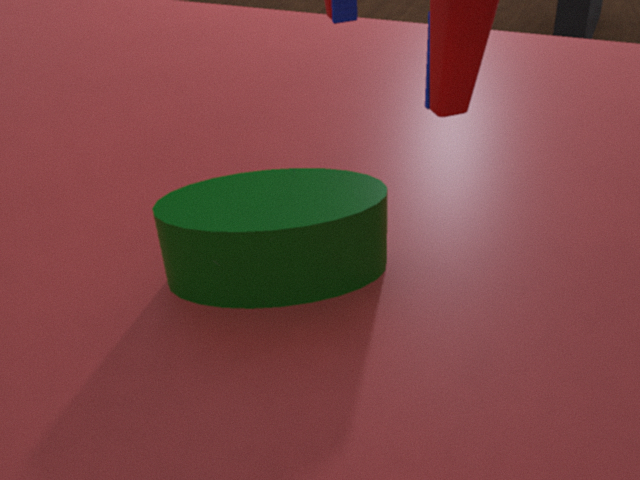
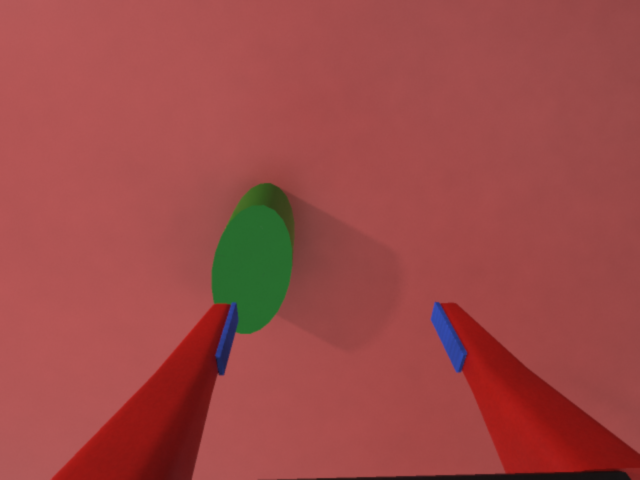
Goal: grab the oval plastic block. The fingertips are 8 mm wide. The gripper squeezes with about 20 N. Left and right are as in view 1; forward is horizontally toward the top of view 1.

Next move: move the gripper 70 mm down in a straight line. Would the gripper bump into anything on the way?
Yes.
